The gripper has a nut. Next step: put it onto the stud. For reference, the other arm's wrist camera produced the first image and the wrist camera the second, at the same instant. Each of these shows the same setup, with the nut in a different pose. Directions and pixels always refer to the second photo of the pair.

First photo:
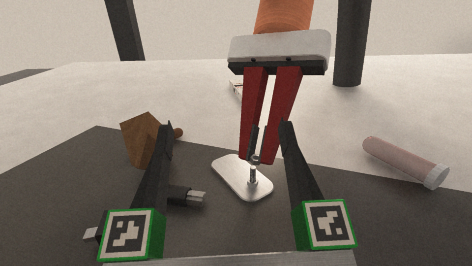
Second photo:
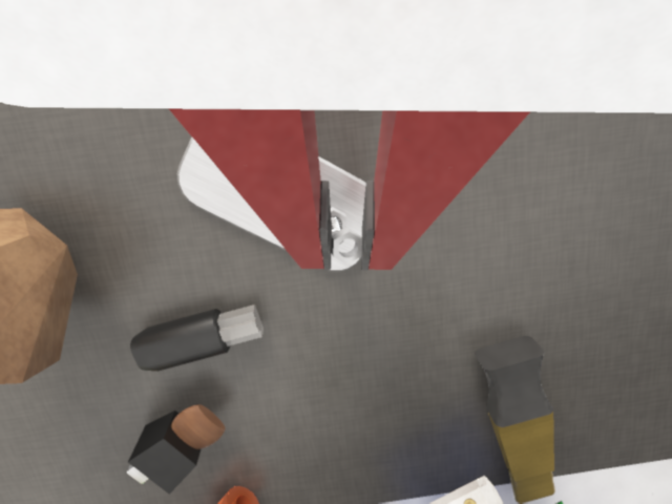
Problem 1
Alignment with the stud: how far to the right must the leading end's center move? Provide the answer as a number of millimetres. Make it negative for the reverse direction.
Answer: -2.4
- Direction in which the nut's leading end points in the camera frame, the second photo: [-0.19, -0.32, 0.93]

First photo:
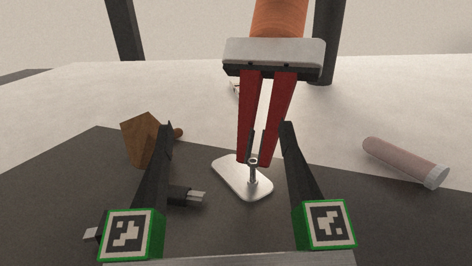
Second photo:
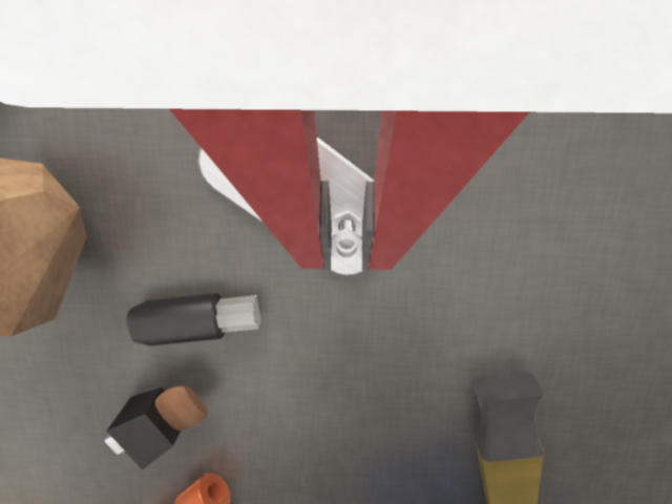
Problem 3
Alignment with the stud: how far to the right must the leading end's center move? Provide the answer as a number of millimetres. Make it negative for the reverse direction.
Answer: 0.0
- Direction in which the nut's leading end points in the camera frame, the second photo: [0.02, -0.33, 0.94]
